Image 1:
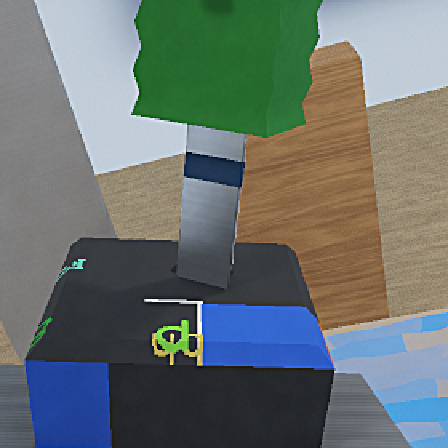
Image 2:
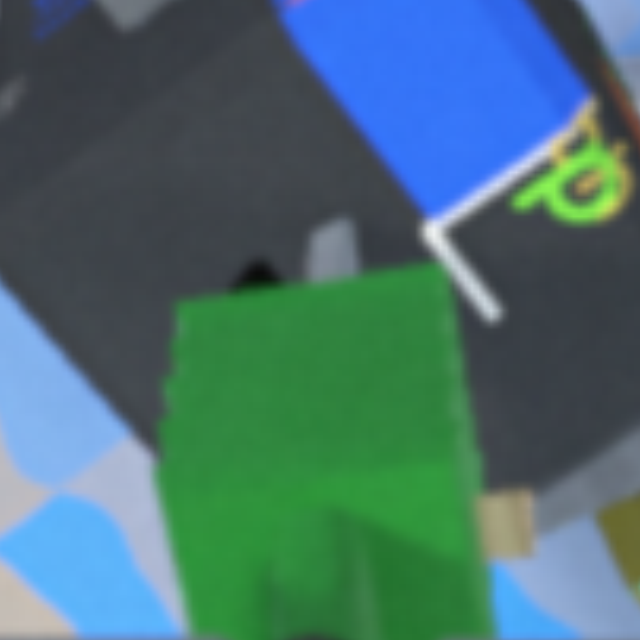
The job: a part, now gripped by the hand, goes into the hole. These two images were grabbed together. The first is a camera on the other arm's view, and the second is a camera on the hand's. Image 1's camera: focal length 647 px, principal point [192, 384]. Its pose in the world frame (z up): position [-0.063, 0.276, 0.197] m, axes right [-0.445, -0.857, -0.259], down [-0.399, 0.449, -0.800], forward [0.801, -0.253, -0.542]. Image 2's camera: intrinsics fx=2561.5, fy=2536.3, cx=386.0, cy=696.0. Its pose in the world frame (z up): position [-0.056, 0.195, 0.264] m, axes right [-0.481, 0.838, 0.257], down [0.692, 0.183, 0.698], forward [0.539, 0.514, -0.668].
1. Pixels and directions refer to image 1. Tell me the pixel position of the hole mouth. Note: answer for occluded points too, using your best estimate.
[202, 268]
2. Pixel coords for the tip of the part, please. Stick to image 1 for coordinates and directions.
[205, 279]
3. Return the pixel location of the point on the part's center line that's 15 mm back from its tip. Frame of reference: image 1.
[219, 134]
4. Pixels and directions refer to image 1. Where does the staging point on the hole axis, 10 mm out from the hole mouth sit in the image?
[205, 179]
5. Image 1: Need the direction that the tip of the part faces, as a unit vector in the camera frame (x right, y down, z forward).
[-0.09, 0.86, 0.51]
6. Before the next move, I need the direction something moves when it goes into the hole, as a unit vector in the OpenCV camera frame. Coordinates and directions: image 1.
[-0.03, 0.83, 0.56]
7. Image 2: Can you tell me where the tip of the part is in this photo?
[339, 280]
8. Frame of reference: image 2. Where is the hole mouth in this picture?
[281, 324]
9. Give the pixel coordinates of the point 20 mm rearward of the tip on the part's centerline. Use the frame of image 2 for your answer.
[337, 467]
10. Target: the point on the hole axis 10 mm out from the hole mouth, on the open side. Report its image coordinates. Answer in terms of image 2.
[294, 414]
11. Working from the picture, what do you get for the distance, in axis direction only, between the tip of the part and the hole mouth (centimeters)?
0.03
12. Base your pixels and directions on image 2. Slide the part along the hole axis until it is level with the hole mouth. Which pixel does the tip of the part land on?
[338, 278]
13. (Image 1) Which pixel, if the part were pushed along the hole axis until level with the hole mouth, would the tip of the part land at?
[205, 282]
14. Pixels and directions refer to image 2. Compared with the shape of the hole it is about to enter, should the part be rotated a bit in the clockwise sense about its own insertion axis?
No
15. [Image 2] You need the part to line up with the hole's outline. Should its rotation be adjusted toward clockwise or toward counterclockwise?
It should be adjusted toward counterclockwise.
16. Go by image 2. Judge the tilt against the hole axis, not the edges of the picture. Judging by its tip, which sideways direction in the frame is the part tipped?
Right
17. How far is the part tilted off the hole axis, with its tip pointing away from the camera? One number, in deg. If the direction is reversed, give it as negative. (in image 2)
1.2
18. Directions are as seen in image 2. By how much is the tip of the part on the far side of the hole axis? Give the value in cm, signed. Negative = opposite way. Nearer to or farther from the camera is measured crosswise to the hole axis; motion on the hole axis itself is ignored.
-0.19
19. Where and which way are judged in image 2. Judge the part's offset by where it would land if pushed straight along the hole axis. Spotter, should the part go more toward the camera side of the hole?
No
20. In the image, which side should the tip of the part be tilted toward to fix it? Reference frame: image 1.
Right
